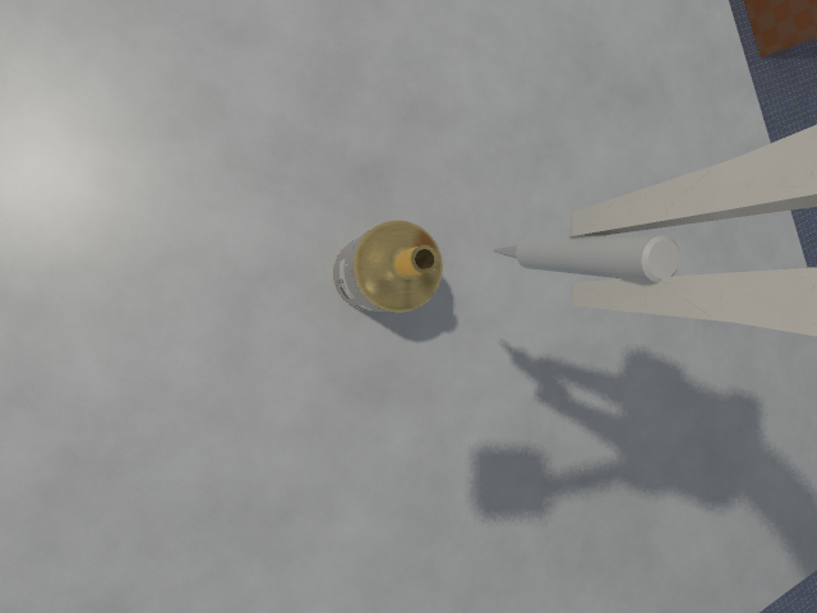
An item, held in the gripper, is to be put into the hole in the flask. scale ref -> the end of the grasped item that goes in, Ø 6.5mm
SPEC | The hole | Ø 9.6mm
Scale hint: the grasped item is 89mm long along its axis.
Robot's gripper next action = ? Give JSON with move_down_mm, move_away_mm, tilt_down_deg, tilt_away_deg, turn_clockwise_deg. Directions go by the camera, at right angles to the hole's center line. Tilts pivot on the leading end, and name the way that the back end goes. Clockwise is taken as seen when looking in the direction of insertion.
{"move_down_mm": -3.7, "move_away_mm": -14.0, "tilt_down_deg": -7, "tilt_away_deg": 1, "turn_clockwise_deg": 0}
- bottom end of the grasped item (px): [494, 250]
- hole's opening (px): [424, 259]
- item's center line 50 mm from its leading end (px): [568, 254]
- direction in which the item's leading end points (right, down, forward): [-0.30, -0.12, 0.95]
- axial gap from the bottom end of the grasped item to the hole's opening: 44.6 mm
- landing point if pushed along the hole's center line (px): [453, 260]
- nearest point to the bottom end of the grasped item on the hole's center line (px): [461, 249]
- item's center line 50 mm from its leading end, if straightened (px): [567, 234]
